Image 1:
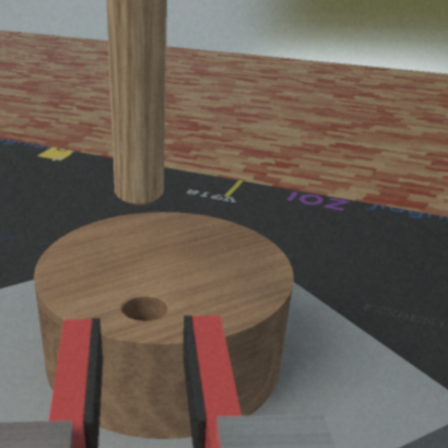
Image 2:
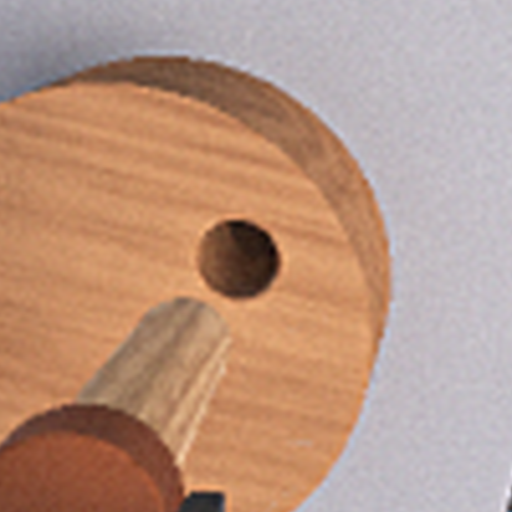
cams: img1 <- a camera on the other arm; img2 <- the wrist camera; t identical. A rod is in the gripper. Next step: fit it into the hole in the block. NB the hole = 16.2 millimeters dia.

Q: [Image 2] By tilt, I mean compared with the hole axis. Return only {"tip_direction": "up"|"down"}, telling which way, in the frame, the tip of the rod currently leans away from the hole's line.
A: {"tip_direction": "down"}

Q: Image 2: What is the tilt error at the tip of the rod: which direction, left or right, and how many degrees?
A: Left, 6°

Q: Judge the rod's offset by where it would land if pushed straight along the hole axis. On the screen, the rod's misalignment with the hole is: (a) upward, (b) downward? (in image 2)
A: (b) downward
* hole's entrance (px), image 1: x=144, y=307
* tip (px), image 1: x=139, y=194
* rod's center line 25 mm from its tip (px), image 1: x=138, y=120
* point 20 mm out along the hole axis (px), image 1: x=144, y=257
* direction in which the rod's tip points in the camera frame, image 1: [0.02, 0.68, 0.73]
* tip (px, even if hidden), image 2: x=185, y=342
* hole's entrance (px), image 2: x=236, y=260
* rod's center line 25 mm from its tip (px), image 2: x=161, y=379
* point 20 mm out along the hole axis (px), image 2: x=213, y=290
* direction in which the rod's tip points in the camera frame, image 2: [-0.11, -0.10, 0.99]
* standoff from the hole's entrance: 41.8 mm
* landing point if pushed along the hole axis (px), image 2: x=237, y=270
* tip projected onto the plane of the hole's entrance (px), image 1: x=140, y=304
